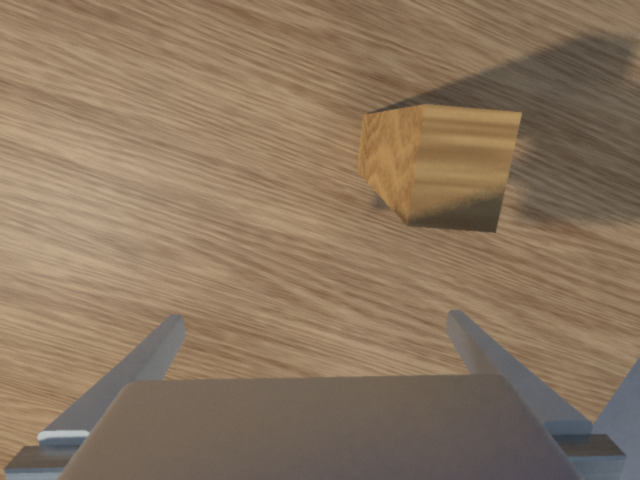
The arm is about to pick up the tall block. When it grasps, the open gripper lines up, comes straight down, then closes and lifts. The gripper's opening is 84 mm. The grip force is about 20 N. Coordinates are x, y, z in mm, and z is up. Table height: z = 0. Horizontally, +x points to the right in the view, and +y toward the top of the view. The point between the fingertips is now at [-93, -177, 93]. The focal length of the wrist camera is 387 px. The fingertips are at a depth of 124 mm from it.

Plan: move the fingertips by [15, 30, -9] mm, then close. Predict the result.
A finger catches its edge, and pushes it aside.
